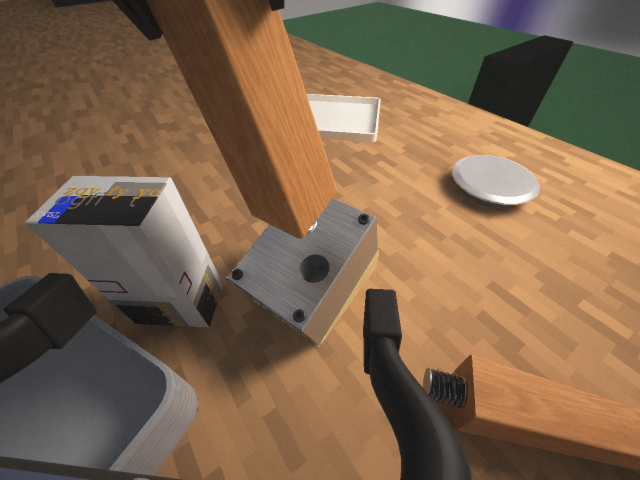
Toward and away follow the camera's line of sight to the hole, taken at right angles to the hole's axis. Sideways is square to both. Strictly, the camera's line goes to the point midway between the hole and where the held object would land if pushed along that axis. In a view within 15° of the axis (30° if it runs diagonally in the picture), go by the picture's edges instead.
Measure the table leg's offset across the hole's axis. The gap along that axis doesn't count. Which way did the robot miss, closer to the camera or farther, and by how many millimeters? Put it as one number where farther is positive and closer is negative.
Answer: +15.7 mm
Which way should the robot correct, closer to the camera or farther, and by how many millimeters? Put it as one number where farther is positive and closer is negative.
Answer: -15.7 mm
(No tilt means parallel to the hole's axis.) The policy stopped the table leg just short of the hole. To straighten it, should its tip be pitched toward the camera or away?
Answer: Its tip should be pitched away from the camera.
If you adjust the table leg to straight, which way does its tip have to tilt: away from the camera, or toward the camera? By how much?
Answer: Away from the camera, 2 degrees
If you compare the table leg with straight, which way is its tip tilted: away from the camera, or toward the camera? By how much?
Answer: Toward the camera, 2 degrees
